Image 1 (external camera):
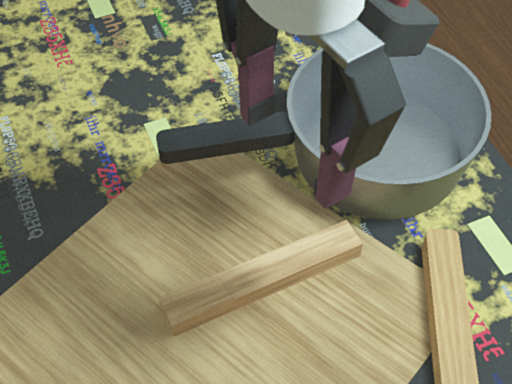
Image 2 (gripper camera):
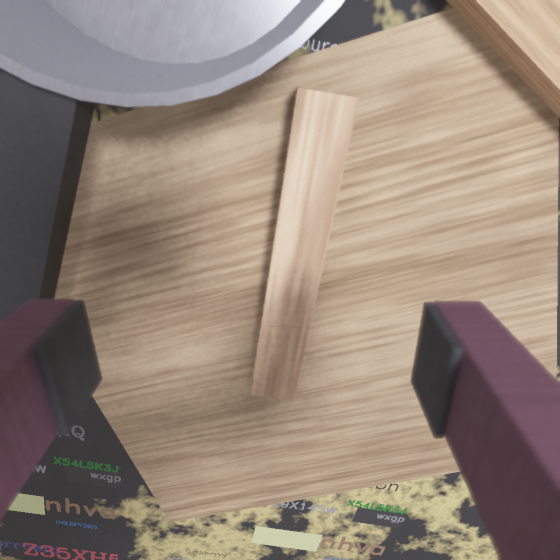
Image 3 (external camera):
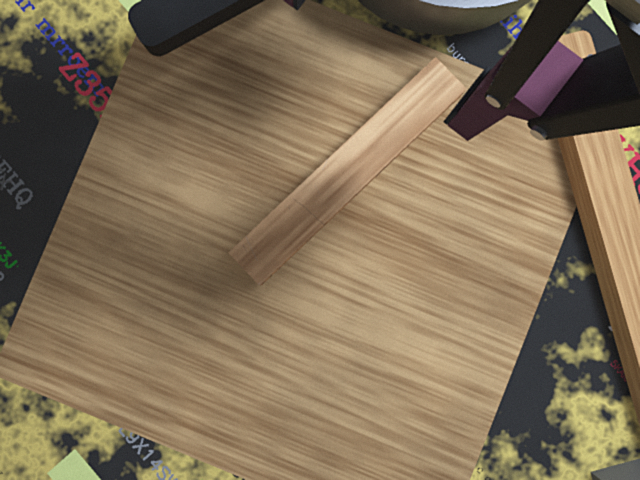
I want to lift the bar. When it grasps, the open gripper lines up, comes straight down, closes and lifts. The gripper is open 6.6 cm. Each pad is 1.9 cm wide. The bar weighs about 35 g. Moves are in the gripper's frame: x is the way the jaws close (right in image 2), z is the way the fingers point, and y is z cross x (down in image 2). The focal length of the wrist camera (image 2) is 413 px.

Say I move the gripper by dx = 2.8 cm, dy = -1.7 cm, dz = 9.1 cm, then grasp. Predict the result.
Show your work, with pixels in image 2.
Open fingertips: (257, 169) and (429, 169)
Their height above the table: 2.4 cm
Way in: clear.
Between the pads: nothing. They close 0.7 cm short of it.
Answer: The fingers miss it, and close on air.

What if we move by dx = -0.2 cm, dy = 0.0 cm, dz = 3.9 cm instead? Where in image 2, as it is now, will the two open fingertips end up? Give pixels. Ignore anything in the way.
(143, 264) and (371, 265)

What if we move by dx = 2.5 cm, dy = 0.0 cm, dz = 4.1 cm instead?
(238, 261) and (463, 262)

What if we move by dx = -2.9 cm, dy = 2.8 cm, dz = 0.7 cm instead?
(14, 415) and (276, 417)

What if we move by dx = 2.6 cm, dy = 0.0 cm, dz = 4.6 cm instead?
(243, 255) and (460, 256)
